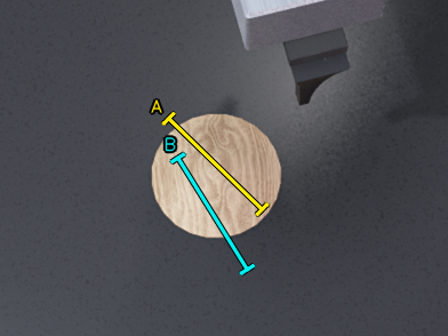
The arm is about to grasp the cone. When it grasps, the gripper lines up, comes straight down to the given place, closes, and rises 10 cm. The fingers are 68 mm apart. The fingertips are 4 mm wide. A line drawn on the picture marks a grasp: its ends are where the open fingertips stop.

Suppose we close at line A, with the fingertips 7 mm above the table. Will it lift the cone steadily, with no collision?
No
